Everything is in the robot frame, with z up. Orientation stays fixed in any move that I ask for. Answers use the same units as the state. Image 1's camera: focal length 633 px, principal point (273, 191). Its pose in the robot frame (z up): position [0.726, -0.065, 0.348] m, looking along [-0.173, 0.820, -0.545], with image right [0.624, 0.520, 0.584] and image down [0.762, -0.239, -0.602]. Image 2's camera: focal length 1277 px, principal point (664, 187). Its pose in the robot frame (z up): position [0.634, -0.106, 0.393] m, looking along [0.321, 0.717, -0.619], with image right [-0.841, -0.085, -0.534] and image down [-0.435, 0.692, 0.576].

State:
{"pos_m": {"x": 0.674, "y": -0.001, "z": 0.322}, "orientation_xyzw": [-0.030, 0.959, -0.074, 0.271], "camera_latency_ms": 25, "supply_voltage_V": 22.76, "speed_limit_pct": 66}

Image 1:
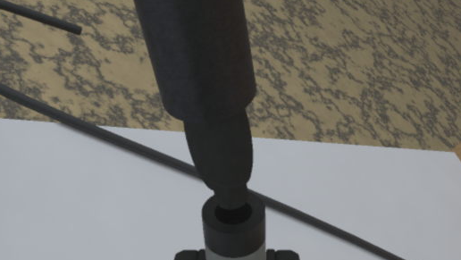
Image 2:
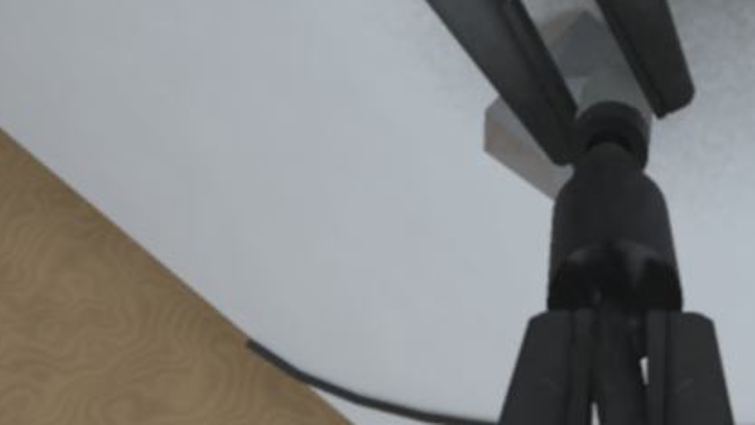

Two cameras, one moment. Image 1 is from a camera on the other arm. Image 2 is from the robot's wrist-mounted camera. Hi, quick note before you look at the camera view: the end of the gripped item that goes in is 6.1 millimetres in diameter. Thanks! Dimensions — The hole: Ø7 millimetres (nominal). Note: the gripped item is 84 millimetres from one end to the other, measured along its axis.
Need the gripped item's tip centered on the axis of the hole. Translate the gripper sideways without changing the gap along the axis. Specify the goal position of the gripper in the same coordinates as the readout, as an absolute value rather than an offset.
{"x": 0.674, "y": -0.001, "z": 0.322}
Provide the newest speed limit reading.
66%
